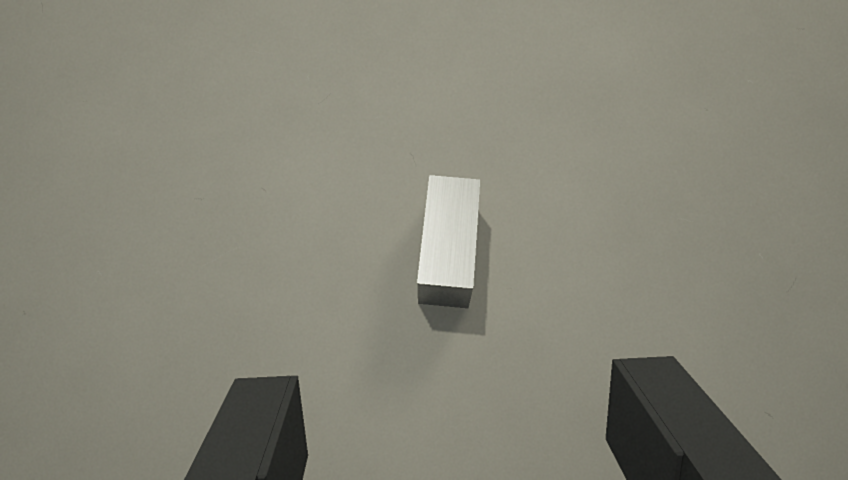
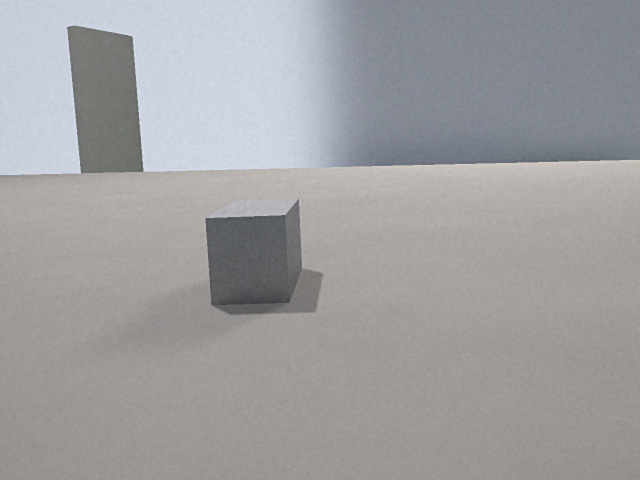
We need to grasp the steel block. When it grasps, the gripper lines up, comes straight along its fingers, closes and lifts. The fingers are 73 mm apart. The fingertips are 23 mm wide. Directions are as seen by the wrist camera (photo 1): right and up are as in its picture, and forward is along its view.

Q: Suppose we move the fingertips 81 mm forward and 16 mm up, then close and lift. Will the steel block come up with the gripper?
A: No.

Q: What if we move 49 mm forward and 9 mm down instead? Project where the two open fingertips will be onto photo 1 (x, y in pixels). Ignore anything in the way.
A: (336, 396) and (558, 384)

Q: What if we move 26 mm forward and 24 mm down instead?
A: (323, 472) and (577, 457)

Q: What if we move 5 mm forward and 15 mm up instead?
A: (308, 349) and (601, 334)

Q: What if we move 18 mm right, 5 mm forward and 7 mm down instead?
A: (380, 435) and (672, 419)
